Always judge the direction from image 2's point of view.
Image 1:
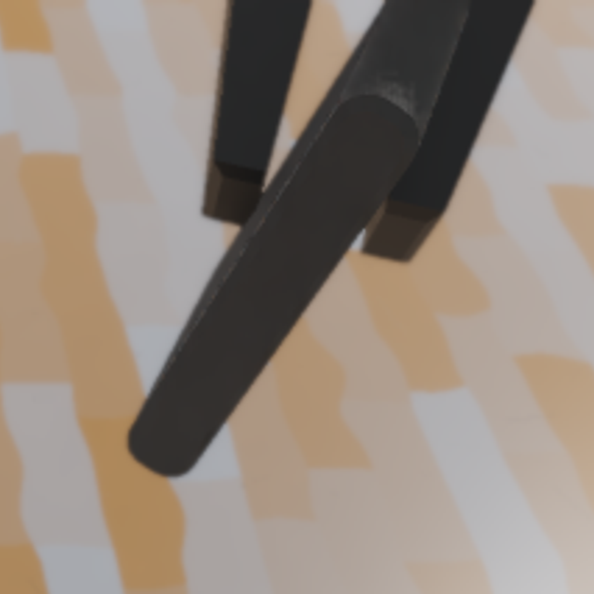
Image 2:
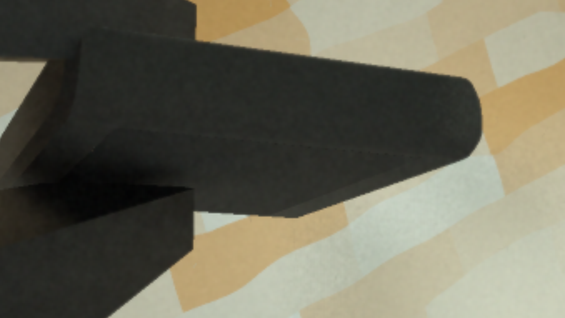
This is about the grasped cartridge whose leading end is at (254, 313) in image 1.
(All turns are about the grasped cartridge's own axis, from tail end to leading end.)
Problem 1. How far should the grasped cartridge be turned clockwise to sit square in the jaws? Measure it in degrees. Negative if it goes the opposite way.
16
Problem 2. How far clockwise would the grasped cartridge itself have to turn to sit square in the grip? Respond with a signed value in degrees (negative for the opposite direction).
16
